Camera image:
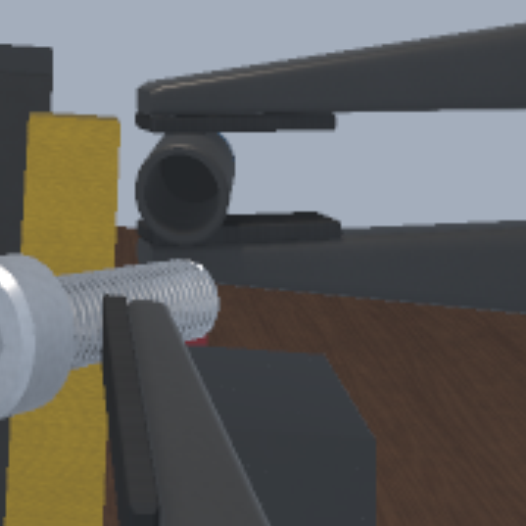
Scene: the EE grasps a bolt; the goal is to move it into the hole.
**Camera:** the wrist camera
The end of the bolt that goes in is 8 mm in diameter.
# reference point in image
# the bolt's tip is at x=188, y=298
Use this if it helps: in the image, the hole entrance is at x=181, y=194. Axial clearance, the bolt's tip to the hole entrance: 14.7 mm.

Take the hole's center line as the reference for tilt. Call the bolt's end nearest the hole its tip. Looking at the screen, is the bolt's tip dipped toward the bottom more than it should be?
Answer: Yes
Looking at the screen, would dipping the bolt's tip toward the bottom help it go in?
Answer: No
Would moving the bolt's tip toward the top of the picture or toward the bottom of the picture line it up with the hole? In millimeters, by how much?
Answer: up, 8.2 mm
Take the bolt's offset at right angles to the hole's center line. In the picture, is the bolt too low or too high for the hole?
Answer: It's too low in the picture.
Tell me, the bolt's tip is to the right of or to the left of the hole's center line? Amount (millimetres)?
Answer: right, 1.7 mm
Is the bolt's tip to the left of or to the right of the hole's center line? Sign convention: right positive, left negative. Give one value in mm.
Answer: 1.7
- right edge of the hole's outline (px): x=219, y=195
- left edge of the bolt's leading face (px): x=159, y=294
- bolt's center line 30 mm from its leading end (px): x=24, y=329
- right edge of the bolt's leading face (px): x=219, y=302
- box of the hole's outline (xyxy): [144, 154, 219, 234]
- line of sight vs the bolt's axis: 30 deg
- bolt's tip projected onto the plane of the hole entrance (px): x=197, y=266
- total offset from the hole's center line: 8.4 mm
